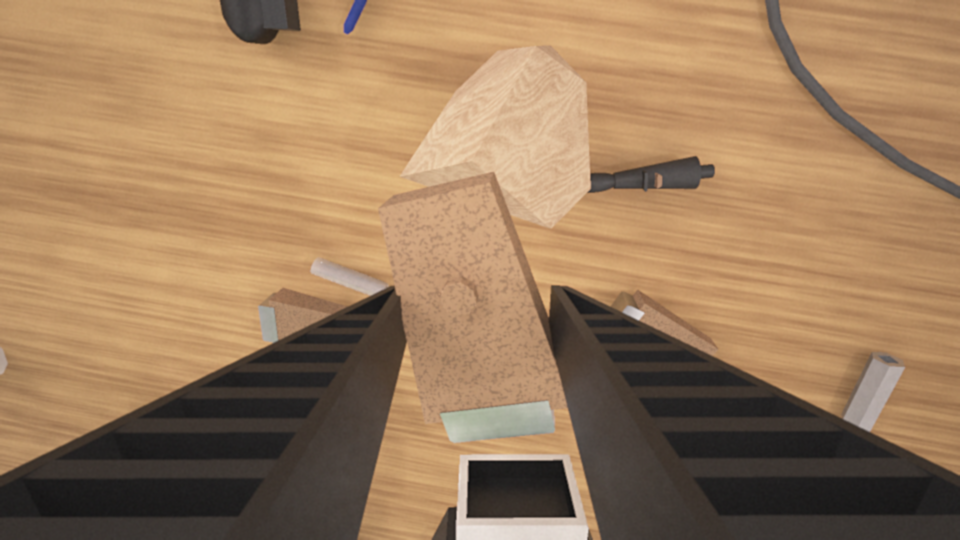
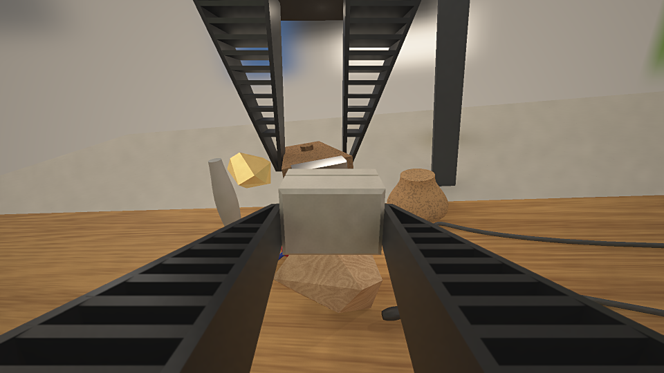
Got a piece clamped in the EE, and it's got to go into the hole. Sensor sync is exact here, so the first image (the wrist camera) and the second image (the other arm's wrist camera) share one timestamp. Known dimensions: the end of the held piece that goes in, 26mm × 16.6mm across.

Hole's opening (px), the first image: [518, 486]
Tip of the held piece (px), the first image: [504, 414]
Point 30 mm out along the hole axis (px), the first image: [522, 397]
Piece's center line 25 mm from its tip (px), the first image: [480, 334]
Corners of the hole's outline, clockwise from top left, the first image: [467, 459], [562, 459], [576, 518], [466, 518]
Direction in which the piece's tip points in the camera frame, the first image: [0.25, 0.89, 0.39]
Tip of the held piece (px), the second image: [323, 182]
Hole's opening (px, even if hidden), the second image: [331, 197]
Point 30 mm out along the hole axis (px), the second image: [331, 175]
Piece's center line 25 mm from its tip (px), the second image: [313, 167]
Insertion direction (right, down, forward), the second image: [0.00, 0.33, -0.94]
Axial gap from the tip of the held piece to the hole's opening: 23 mm
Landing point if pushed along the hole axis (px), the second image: [321, 201]
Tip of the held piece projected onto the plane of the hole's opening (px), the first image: [502, 481]
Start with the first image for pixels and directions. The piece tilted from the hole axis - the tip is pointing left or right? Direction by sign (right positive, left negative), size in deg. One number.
14
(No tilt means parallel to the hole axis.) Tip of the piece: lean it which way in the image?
Left
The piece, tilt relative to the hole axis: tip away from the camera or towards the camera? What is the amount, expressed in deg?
4° away
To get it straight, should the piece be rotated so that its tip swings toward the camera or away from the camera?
Toward the camera
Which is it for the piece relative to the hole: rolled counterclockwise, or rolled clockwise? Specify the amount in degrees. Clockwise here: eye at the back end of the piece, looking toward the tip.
7° clockwise
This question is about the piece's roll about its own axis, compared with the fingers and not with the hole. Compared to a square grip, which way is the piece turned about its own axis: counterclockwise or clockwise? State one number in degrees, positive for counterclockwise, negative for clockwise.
-7
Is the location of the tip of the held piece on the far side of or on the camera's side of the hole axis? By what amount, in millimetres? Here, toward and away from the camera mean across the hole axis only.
1 mm to the far side
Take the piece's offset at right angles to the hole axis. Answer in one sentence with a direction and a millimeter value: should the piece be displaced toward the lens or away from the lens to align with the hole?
It should be displaced 1 mm toward the lens.
